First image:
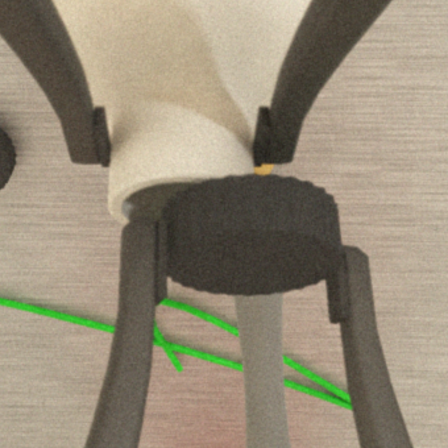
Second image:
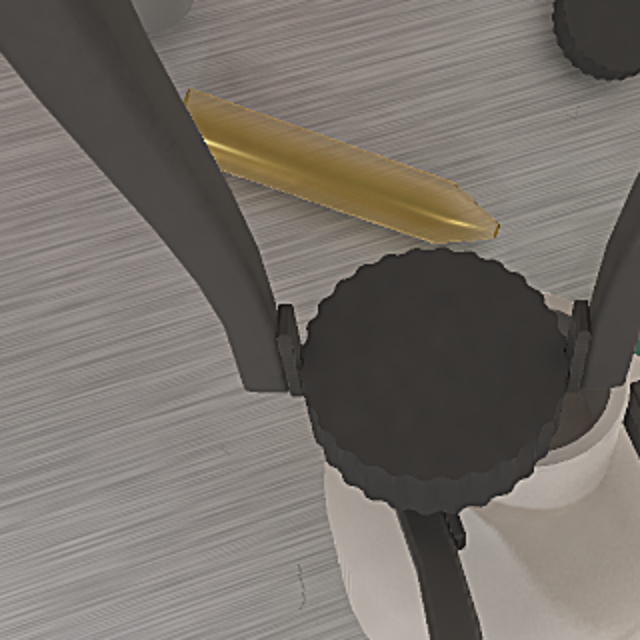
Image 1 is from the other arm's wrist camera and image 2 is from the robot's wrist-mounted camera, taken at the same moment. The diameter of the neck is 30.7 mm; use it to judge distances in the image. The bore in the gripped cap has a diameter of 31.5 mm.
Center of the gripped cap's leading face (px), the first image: (248, 214)
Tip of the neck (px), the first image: (181, 209)
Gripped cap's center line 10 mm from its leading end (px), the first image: (250, 259)
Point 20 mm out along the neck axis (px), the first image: (181, 302)
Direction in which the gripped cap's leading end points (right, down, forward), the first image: [0.00, -0.89, 0.46]
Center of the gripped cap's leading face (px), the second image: (434, 397)
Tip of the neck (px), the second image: (525, 375)
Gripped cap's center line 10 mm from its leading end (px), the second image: (434, 363)
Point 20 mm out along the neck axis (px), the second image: (536, 301)
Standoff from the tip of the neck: 0.9 mm
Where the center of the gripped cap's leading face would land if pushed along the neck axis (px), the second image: (434, 400)
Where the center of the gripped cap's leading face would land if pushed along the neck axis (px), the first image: (248, 210)

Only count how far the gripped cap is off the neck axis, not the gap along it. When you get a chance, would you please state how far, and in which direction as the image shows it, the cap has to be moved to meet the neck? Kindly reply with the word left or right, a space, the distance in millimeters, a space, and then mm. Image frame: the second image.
right 13.0 mm

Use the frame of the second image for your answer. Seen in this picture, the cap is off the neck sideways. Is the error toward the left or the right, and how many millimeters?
Toward the left, 13.0 mm

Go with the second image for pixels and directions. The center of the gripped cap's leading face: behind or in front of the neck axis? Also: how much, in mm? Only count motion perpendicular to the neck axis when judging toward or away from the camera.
In front, 5.0 mm

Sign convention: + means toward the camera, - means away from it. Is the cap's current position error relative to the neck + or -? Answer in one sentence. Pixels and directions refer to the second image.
The error is +.

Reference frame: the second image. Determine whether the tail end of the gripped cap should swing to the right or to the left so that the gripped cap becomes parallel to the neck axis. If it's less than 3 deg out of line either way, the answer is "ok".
ok

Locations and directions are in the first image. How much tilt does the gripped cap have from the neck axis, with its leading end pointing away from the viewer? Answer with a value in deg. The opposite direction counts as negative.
0

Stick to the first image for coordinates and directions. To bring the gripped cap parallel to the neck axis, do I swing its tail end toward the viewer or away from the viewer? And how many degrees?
0 deg
